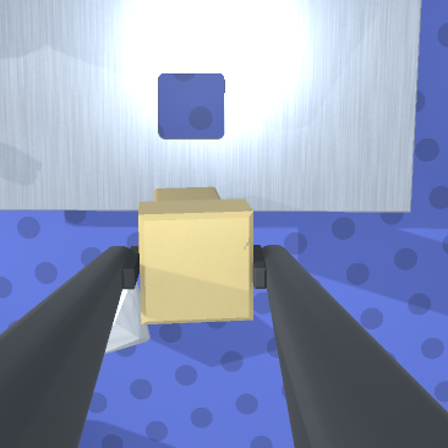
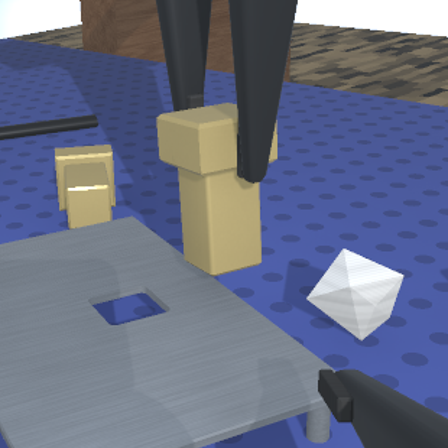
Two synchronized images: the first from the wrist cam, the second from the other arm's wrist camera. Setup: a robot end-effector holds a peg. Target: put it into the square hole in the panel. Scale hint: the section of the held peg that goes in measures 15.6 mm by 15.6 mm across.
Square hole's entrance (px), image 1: [191, 106]
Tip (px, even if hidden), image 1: [185, 217]
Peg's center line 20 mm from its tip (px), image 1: [190, 240]
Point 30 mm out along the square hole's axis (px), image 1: [186, 118]
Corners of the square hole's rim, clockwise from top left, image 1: [157, 72], [225, 72], [224, 139], [158, 139]
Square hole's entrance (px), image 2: [128, 304]
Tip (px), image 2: [222, 263]
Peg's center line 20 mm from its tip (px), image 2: [218, 190]
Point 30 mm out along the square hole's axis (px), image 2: [122, 195]
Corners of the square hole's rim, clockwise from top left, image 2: [86, 299], [144, 284], [172, 310], [111, 326]
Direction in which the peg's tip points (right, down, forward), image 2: [0.09, 0.94, 0.34]
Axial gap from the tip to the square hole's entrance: 6 mm
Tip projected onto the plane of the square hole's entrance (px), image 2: [222, 283]
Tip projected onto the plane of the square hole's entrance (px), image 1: [186, 211]

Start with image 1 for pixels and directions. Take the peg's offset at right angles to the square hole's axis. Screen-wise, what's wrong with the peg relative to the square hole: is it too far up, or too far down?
It's too far down on the screen.

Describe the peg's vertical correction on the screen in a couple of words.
Move it up

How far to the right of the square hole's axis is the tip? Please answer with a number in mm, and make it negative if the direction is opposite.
-1

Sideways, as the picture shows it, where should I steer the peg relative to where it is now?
Further right

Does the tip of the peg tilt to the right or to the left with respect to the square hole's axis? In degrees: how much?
5° left

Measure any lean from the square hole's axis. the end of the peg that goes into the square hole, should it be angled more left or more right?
right

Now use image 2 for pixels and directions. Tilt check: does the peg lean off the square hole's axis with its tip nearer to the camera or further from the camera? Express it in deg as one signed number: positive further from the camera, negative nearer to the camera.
-5
